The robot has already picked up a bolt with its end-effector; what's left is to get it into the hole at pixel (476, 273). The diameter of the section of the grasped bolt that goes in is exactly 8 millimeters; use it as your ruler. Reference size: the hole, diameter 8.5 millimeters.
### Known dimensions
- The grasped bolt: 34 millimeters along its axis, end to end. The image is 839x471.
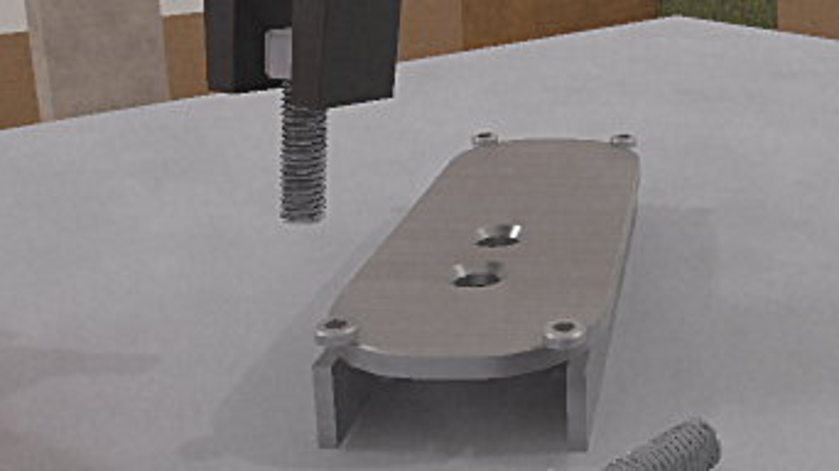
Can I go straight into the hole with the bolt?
No. Tilt the bolt's tail end 5 degrees to the left and 3 degrees nearer to the camera, pivoting on its leading end. Move the bolt 29.2 mm to the right and 11.1 mm nearer to the camera. Then push it straight in.
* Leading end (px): (302, 218)
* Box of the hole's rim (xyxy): [452, 264, 500, 283]
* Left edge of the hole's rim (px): (452, 276)
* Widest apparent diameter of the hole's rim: 48 px
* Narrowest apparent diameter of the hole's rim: 19 px
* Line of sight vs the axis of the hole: 67 degrees
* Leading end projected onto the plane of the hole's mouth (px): (306, 268)
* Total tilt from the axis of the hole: 6 degrees
